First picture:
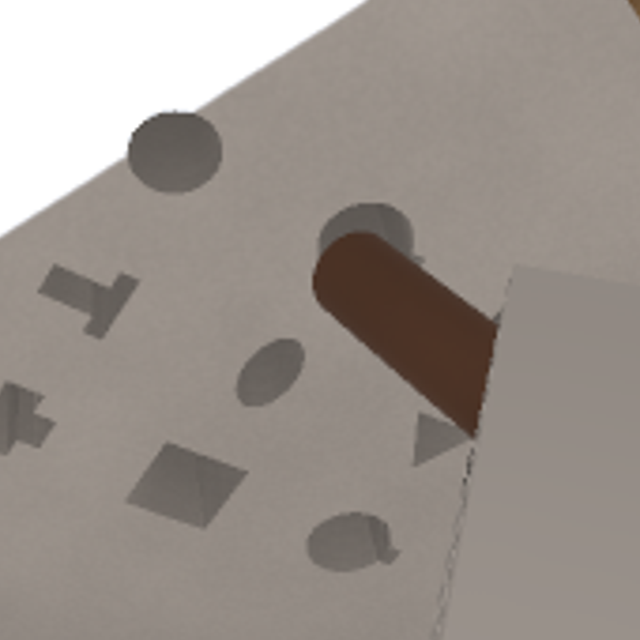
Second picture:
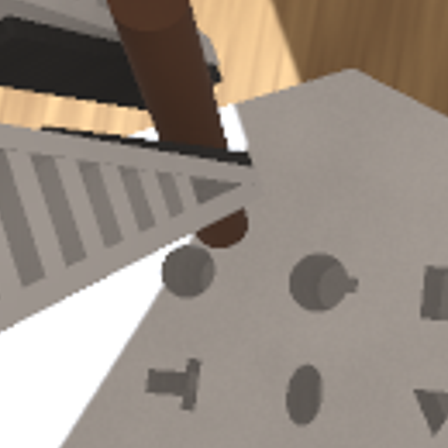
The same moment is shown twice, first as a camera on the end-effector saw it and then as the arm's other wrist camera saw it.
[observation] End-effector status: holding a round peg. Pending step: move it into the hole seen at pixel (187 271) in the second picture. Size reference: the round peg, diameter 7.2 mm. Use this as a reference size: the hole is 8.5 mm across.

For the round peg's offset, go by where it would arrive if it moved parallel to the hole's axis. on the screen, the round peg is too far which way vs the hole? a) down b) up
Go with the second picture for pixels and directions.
b
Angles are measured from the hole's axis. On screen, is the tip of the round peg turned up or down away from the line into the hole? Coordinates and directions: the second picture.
down
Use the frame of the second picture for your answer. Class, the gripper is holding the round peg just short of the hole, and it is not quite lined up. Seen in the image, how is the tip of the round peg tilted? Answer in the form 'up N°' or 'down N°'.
down 20°
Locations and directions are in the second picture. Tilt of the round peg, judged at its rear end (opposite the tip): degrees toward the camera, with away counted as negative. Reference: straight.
9°
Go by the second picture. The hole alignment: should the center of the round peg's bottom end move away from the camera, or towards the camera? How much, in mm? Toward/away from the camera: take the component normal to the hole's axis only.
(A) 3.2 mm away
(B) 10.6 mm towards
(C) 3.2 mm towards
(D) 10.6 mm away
D
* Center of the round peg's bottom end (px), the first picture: [353, 273]
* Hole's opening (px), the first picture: [174, 152]
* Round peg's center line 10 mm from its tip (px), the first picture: [419, 327]
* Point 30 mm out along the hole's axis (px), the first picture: [195, 374]
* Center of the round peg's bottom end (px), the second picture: [221, 224]
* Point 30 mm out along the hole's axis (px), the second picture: [87, 251]
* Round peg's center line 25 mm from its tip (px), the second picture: [193, 140]
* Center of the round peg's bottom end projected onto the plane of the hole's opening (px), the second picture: [266, 239]
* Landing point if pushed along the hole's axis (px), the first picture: [322, 155]
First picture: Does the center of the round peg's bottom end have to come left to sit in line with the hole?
Yes
